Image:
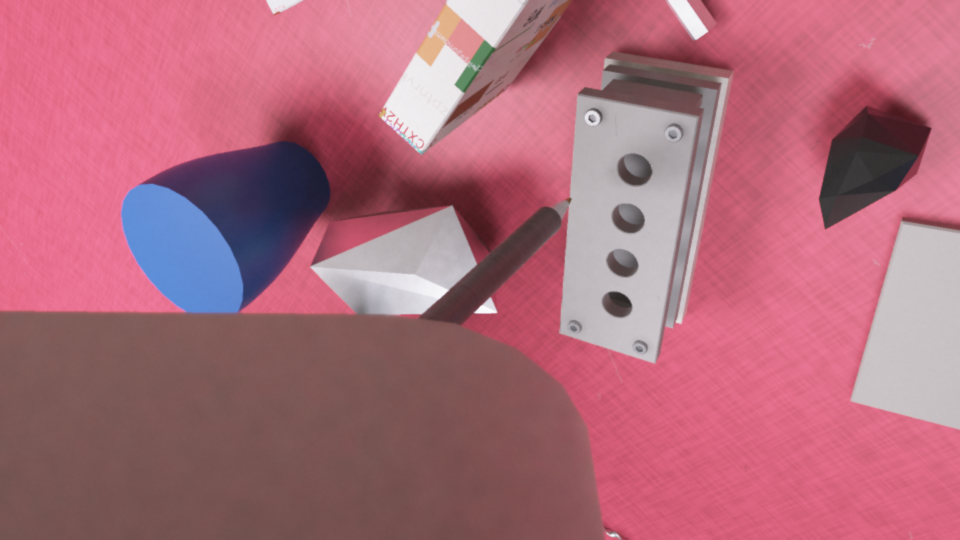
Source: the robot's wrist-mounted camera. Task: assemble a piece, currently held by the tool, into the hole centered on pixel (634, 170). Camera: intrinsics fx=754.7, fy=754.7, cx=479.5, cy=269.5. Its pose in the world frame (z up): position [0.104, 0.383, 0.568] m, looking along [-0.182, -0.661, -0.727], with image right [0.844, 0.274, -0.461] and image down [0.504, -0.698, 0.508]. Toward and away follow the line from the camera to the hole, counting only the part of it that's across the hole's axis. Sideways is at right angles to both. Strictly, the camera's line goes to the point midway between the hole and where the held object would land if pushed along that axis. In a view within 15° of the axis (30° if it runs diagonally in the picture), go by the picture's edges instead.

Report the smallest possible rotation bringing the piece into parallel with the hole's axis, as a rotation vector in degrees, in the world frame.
[2, 3, 0]
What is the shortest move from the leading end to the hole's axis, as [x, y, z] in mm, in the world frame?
[11.2, 11.4, 0.0]
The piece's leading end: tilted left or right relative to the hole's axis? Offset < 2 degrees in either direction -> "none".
right
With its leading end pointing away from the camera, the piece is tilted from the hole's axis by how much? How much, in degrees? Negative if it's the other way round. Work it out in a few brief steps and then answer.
If it were straight, the piece would be seen about 35° from end-on
It's seen about 34° from end-on
Its back end leans 35 - 34 = 1° closer to the camera, so its leading end points farther from the camera
Answer: +1
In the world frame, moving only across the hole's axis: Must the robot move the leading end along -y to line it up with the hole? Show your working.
Move right ≈ 8.9 mm, along [0.98, -0.19, 0.00]
Move farther from the camera ≈ -13.3 mm, along [-0.19, -0.98, 0.00]
y: 8.9 × -0.19 + -13.3 × -0.98 = 11.3 mm
Answer: no
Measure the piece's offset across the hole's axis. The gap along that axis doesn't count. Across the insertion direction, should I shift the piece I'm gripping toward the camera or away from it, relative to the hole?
I should shift it toward the camera.
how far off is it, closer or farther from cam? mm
farther, 13.3 mm
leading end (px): [570, 198]
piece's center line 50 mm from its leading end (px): [482, 282]
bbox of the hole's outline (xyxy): [617, 153, 651, 186]
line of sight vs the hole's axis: 30 degrees
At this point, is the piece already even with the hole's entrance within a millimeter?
no
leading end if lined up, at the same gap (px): [621, 186]
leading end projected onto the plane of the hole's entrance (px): [584, 182]
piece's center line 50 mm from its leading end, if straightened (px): [490, 292]
